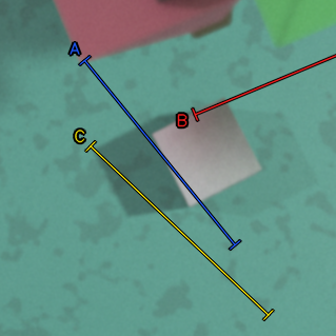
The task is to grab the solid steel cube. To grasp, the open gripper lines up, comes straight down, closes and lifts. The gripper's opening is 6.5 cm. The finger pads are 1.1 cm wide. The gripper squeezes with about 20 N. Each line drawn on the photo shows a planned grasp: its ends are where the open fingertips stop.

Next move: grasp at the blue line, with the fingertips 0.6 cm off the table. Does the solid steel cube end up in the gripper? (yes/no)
yes
